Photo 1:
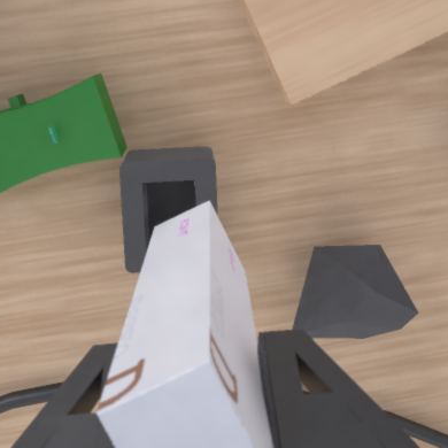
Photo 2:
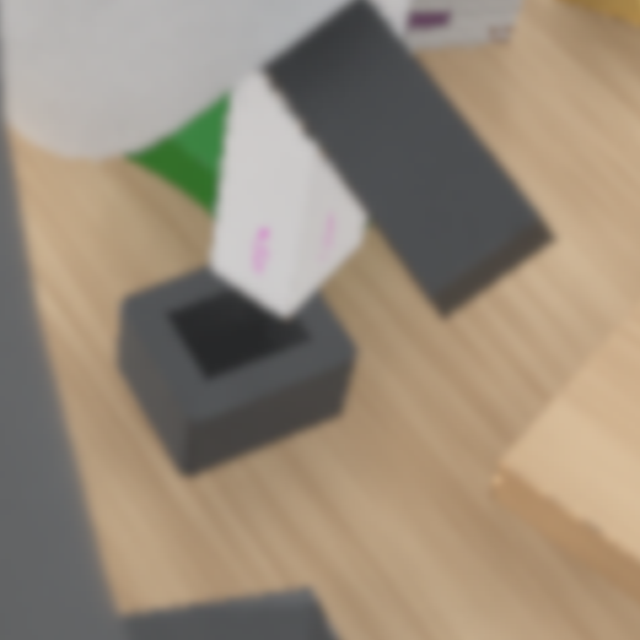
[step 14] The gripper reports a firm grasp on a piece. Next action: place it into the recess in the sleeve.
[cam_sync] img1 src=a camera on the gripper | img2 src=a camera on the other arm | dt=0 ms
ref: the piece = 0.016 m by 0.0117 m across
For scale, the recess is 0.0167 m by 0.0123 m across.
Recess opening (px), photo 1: (170, 216)
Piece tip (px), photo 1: (200, 249)
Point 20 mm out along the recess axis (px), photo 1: (167, 247)
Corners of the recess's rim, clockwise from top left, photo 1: (142, 182), (194, 180), (197, 248), (145, 251)
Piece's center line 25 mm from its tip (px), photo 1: (197, 312)
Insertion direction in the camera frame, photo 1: [-0.08, -0.11, 0.99]
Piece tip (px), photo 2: (285, 255)
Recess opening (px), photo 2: (238, 326)
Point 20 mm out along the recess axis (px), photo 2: (253, 237)
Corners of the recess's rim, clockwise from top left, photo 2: (164, 313), (269, 273), (313, 339), (206, 382)
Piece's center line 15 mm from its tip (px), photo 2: (298, 177)
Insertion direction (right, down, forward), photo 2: [-0.01, 0.64, 0.77]
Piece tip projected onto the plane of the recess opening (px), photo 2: (266, 361)
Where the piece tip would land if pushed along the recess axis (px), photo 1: (198, 211)

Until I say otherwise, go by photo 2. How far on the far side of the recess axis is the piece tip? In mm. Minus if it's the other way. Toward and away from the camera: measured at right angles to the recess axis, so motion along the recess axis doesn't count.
-4.8

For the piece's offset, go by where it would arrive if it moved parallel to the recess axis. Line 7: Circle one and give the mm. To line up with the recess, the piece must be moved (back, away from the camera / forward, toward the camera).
Back, away from the camera, 4.8 mm

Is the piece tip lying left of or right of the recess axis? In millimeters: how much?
4.5 mm right

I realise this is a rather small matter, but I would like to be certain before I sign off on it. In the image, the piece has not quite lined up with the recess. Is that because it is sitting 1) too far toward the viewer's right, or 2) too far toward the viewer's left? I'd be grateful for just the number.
1

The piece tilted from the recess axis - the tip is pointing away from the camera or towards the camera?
Towards

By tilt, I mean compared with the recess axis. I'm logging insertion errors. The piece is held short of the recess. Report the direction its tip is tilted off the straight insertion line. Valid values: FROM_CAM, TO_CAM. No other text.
TO_CAM

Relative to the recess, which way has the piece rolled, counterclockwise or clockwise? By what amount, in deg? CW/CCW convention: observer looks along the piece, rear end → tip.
24 degrees counterclockwise

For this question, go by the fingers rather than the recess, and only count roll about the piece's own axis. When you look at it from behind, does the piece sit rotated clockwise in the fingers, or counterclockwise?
counterclockwise
